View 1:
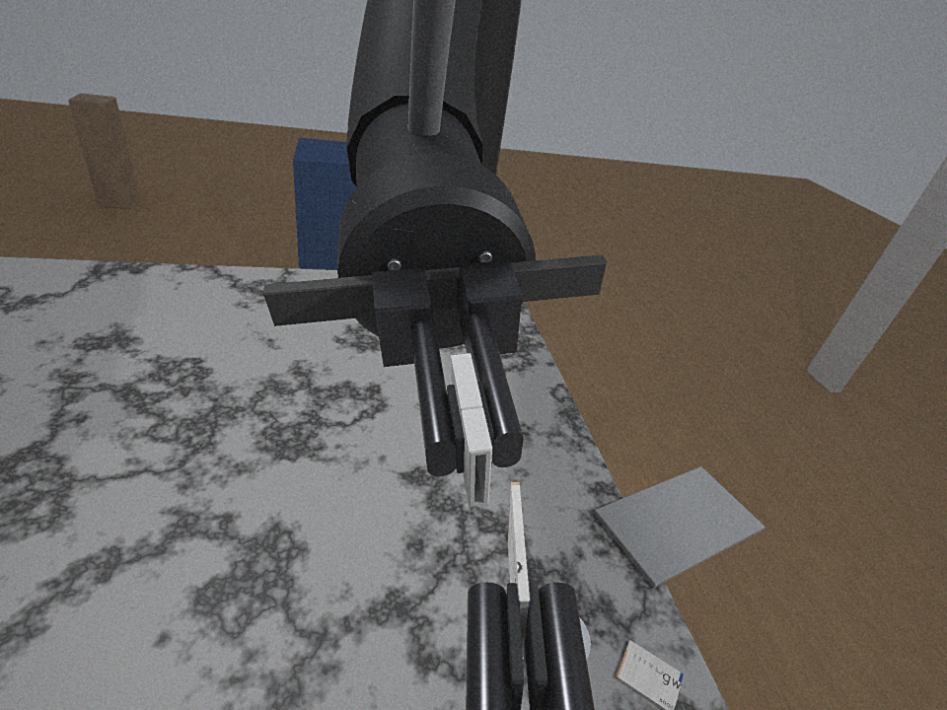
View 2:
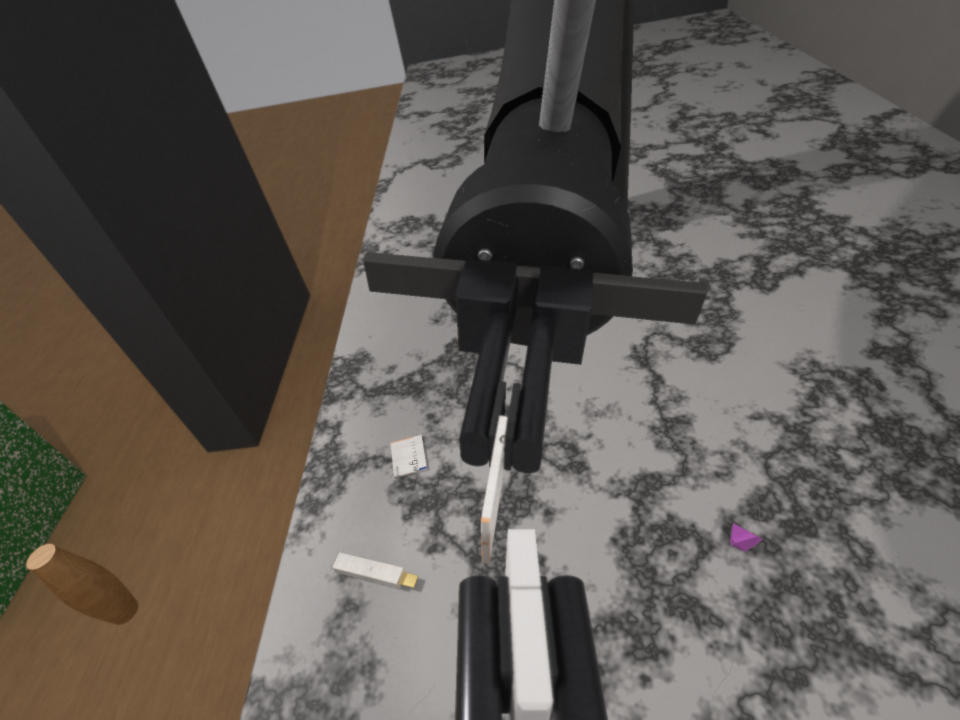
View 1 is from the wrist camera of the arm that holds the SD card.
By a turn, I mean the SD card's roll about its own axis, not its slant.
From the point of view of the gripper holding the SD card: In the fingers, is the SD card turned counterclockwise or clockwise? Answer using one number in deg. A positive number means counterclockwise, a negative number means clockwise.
0.0
